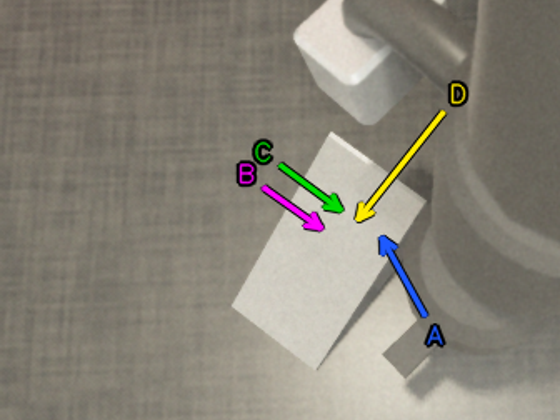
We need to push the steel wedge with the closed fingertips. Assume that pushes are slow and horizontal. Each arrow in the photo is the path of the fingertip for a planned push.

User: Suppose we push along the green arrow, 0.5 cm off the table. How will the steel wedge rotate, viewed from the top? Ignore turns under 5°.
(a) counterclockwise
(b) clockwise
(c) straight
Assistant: b
